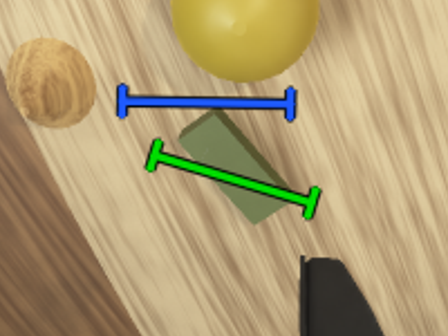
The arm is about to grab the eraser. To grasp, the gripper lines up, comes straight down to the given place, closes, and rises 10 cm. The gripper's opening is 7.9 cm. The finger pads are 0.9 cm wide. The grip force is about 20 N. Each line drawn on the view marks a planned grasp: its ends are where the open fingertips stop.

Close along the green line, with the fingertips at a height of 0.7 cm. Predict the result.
It's held firmly, and lifts cleanly.
